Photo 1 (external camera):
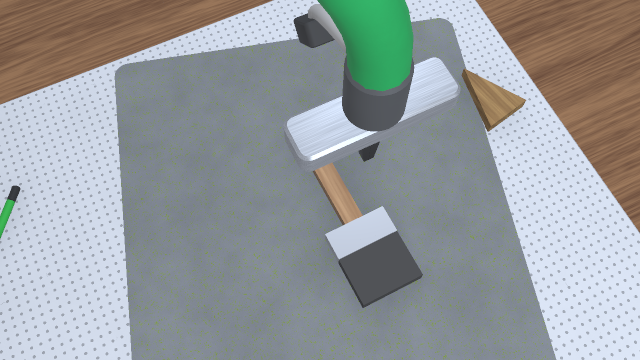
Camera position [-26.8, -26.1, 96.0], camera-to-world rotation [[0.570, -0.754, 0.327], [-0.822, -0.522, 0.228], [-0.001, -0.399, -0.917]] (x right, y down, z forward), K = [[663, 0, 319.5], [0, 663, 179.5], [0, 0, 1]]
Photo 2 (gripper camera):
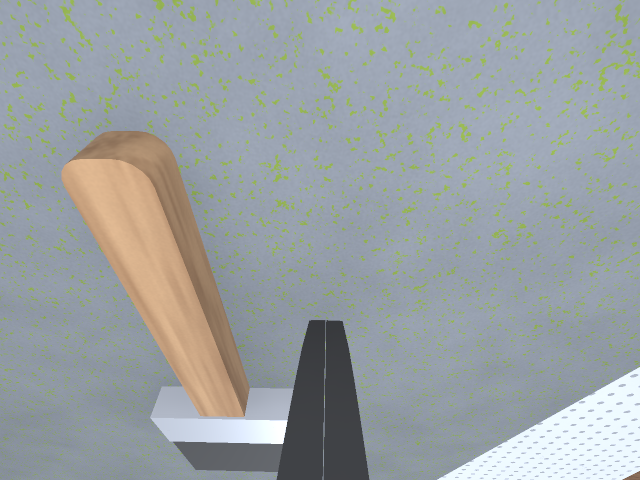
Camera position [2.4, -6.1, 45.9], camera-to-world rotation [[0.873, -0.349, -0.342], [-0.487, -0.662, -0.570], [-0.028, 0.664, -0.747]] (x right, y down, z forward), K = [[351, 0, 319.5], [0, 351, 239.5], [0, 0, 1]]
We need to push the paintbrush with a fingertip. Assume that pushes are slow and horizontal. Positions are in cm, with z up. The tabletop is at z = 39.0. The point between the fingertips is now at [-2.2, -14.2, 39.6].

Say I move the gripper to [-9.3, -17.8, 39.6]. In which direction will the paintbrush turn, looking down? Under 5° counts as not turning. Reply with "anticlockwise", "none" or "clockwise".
none

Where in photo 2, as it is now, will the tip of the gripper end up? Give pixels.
[222, 413]
